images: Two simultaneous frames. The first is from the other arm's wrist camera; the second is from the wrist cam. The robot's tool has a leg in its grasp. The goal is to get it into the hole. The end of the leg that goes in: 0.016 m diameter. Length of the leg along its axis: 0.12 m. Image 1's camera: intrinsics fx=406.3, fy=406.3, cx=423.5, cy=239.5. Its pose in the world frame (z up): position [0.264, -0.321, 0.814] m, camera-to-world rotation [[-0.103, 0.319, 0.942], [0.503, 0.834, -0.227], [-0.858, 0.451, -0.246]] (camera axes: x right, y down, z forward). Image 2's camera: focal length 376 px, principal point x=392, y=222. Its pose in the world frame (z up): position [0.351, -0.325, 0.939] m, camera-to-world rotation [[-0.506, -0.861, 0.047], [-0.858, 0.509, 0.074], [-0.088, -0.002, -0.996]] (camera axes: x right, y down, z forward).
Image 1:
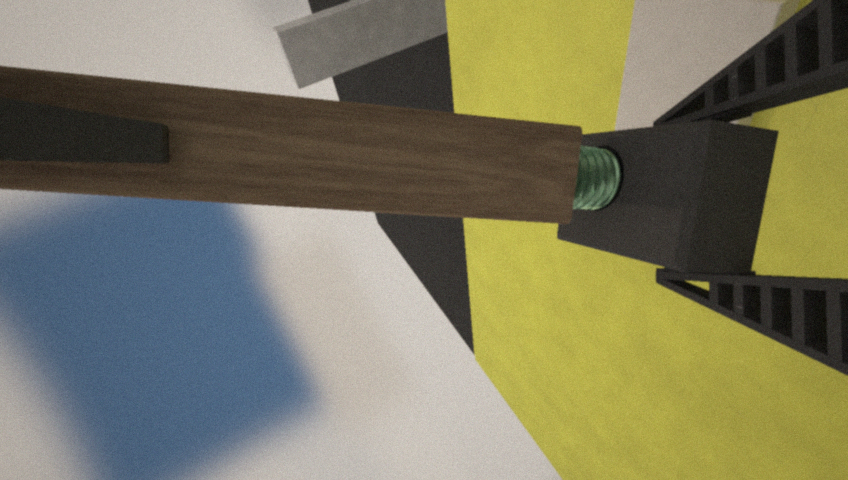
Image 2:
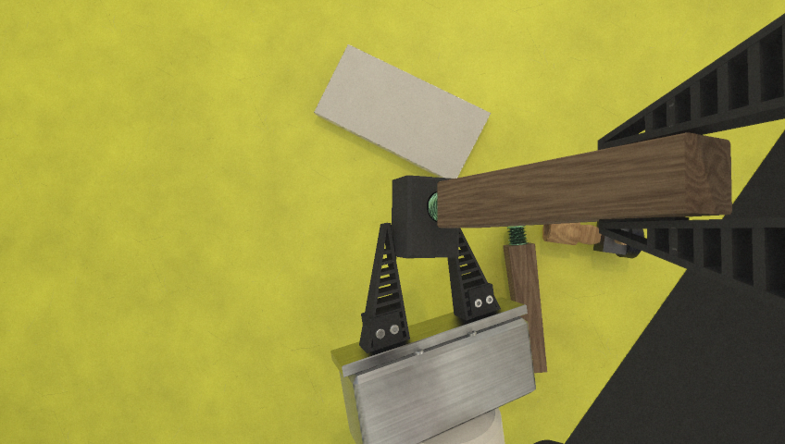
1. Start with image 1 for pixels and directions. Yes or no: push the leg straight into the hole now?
Yes. It's lined up and straight, so guide it straight in.
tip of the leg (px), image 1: x=598, y=179
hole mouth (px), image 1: x=598, y=178
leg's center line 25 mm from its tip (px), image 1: x=514, y=172
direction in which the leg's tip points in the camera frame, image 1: [0.94, 0.02, 0.33]
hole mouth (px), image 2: x=440, y=206
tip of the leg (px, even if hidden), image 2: x=440, y=207
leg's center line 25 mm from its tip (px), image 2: x=468, y=203
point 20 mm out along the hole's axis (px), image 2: x=462, y=204
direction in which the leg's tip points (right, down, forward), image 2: [-0.39, 0.02, 0.92]
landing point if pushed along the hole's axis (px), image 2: x=440, y=207
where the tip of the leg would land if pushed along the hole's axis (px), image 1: x=598, y=179
